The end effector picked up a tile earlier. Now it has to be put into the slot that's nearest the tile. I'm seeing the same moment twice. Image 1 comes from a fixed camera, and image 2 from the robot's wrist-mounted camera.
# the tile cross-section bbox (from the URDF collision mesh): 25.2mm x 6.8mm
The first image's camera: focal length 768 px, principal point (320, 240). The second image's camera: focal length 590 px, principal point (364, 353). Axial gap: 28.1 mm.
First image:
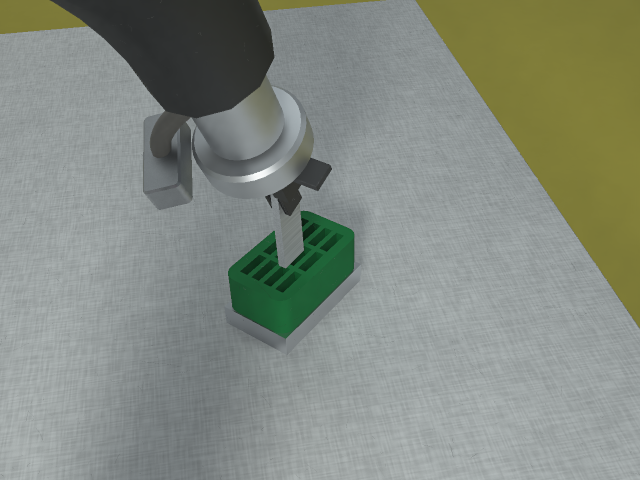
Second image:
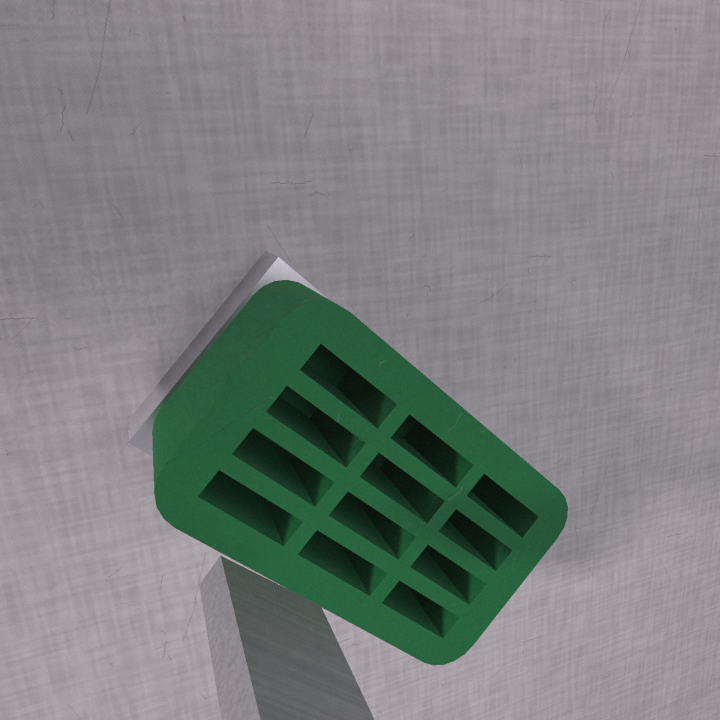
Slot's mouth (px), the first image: (288, 281)
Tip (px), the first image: (291, 258)
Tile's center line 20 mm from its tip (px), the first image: (289, 238)
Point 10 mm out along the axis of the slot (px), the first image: (288, 272)
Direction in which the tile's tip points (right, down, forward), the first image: [0.06, 0.77, 0.63]
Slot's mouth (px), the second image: (252, 509)
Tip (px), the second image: (262, 595)
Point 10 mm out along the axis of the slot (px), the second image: (259, 530)
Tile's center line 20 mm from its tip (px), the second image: (285, 664)
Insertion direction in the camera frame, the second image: [-0.34, -0.25, 0.91]
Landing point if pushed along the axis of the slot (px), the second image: (241, 523)
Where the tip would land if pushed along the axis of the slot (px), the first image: (293, 283)

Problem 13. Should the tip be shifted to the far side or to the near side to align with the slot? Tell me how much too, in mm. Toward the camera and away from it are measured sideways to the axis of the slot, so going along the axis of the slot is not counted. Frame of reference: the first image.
2.7 mm to the far side

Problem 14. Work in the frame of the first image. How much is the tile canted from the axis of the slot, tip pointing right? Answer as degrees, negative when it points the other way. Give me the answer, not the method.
2

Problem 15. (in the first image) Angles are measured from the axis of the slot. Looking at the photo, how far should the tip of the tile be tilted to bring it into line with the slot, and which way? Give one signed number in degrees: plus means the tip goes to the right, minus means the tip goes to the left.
-2°

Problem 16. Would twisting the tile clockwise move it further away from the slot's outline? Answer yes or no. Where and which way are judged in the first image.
No

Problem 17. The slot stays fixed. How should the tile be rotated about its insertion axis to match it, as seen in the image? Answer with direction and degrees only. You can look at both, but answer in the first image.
clockwise 2 degrees

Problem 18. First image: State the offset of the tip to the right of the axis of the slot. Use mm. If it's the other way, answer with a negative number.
3.4

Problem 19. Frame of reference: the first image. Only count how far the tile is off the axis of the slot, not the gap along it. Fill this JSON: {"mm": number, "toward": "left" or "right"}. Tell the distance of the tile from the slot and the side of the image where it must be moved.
{"mm": 3.4, "toward": "left"}

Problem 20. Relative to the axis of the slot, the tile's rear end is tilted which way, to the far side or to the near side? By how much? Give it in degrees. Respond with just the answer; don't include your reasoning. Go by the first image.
1° to the far side
